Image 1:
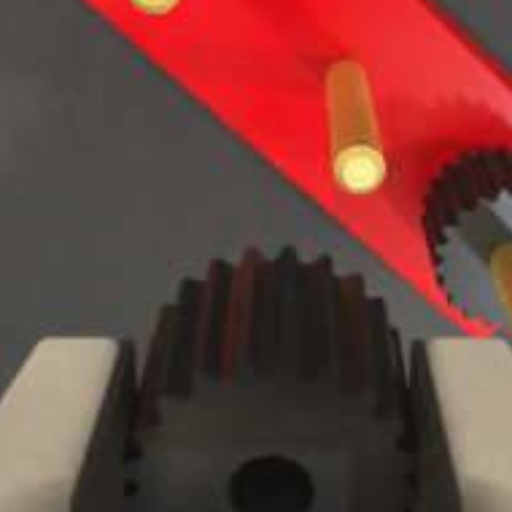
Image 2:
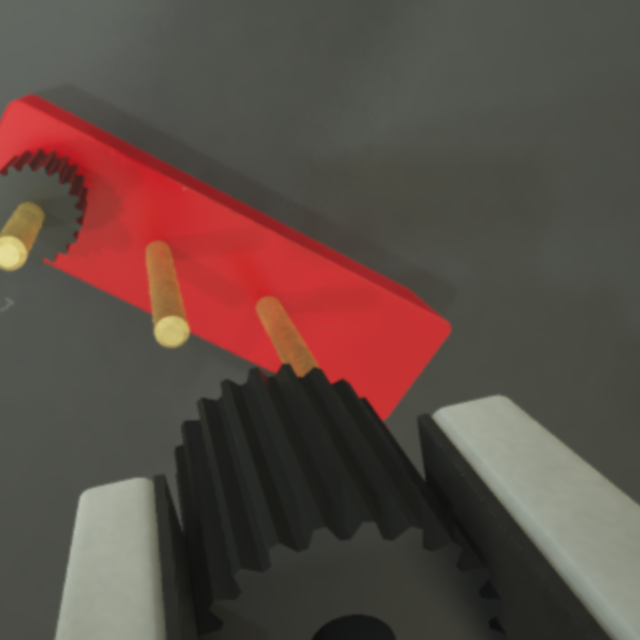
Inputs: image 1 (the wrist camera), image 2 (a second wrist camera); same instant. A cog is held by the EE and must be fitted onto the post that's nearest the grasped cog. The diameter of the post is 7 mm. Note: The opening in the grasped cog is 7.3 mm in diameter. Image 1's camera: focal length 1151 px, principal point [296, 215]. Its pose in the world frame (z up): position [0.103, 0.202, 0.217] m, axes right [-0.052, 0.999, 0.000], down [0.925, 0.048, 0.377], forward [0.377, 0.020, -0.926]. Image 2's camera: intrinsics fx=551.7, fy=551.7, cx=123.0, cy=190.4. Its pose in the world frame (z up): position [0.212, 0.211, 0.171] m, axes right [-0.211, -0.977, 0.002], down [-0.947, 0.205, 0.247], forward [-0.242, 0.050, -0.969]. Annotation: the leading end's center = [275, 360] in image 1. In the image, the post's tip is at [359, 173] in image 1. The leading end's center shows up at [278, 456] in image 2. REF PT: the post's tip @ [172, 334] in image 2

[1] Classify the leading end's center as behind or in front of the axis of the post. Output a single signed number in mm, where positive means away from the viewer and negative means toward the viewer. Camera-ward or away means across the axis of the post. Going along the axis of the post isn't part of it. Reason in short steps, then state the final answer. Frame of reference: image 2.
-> Image 2: leading end at [278, 456], post at [172, 334]
Image 1: leading end at [275, 360], post at [359, 173]
Let g be the gap along the axis, d the offset away from image 2's camera, and s the offset to the right in image 2
s ≈ 10.6 mm
In image 2 it looks 16.2 mm out along the axis: 0.49 g + 0.87 d - 0.08 s = 16.2
In image 1 it looks 17.5 mm out along the axis: 0.35 g - 0.93 d - 0.14 s = 17.5
Solving: g = 42.6 mm, d = -4.4 mm
=> -4.4
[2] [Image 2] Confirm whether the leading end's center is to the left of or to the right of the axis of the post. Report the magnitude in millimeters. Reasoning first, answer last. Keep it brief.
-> Leading end at [278, 456], post at [172, 334]
Gap along the axis ≈ 42.7 mm
Pushed straight on, it lands at [219, 301]
Its miss has a component of 53.7 px to the right
Scale that way ≈ 5.05 px/mm
Offset = 53.7 / 5.05 = 10.6 mm
=> 10.6 mm right
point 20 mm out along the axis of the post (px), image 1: [368, 231]
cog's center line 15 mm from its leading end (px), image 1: [273, 443]
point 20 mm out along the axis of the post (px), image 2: [183, 395]
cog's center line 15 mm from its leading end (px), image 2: [321, 568]
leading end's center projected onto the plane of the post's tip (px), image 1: [281, 204]
